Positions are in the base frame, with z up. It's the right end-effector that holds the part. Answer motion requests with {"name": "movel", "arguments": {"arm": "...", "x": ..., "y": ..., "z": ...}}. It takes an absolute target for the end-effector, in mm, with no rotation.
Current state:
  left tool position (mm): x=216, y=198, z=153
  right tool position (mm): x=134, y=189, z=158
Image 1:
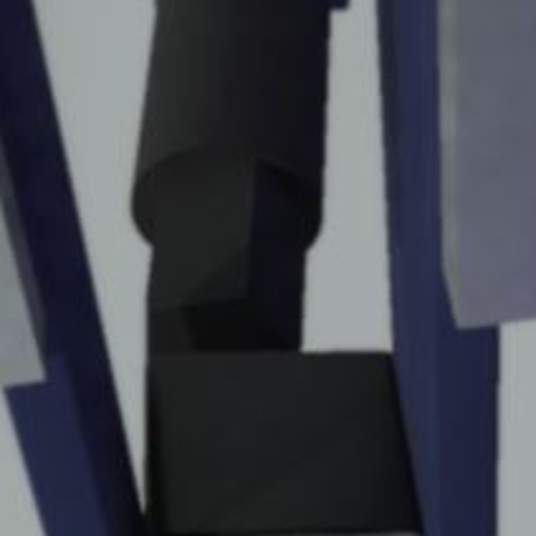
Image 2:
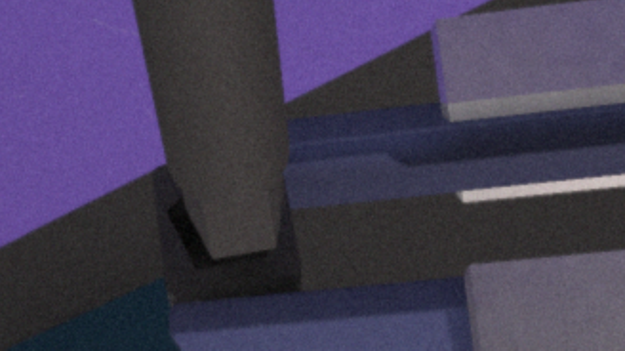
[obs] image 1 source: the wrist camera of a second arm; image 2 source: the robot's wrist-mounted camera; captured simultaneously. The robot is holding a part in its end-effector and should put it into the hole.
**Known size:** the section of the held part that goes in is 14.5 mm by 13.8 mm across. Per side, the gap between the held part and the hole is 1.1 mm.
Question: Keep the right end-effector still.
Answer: {"name": "movel", "arguments": {"arm": "right", "x": 134, "y": 189, "z": 158}}
